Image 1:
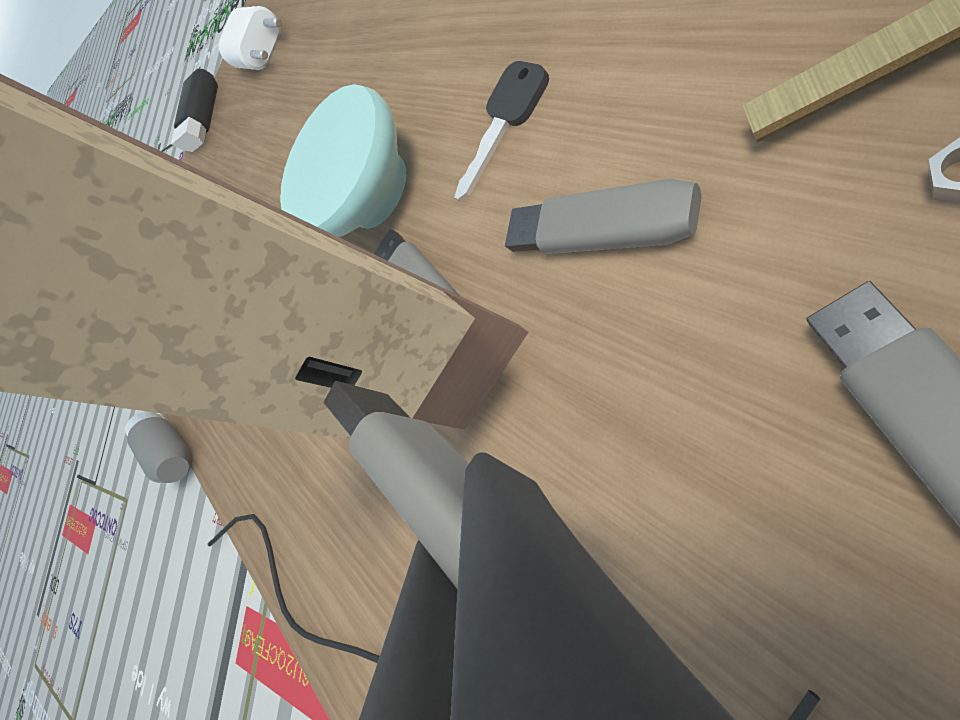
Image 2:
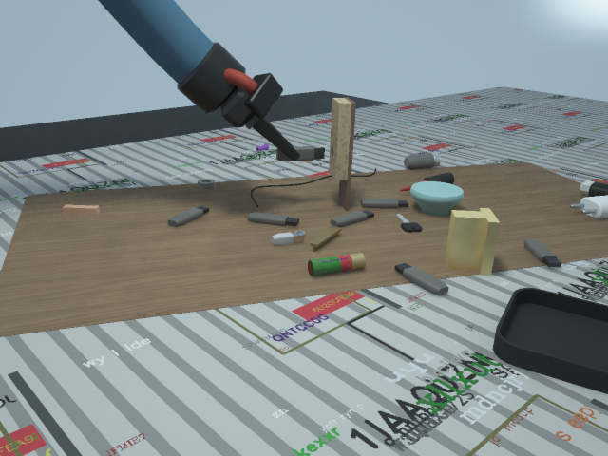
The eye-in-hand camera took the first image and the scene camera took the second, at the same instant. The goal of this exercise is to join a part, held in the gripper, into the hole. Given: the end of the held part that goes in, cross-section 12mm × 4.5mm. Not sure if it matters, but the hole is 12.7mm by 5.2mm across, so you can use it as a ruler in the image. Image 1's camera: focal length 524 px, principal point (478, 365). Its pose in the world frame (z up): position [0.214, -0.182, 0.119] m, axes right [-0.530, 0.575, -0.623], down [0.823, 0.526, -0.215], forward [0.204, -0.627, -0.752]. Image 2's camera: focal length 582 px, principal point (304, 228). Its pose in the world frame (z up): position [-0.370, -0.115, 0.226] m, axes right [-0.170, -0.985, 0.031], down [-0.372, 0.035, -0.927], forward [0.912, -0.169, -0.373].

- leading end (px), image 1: (356, 397)
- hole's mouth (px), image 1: (330, 374)
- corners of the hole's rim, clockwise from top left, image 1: (307, 355), (363, 370), (350, 392), (293, 379)
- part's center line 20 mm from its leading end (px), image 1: (416, 465)
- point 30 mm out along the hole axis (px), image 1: (408, 480)
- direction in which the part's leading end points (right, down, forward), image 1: [-0.61, -0.47, 0.64]
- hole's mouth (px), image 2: (332, 152)
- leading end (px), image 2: (324, 153)
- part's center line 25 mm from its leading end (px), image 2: (302, 153)
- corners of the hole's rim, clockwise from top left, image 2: (332, 146), (333, 147), (332, 158), (331, 157)
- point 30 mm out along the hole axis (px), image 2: (306, 152)
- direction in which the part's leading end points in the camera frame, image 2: [0.97, -0.06, 0.23]
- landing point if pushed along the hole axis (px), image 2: (332, 152)
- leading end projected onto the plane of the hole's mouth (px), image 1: (334, 368)
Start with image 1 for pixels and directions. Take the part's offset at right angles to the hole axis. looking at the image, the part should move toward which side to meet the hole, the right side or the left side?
the left side
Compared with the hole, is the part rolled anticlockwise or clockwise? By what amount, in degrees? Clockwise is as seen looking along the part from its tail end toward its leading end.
1.1 deg clockwise
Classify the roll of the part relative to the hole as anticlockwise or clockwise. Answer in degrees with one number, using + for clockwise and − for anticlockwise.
+1.1
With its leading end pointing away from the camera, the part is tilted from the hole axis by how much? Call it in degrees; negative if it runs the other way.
+1.9
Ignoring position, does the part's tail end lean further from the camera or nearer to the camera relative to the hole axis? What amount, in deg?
1.9 deg nearer
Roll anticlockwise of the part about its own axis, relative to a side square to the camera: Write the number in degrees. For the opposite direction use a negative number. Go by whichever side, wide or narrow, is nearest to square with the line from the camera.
+27.2
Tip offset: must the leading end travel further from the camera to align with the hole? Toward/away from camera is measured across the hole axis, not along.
yes
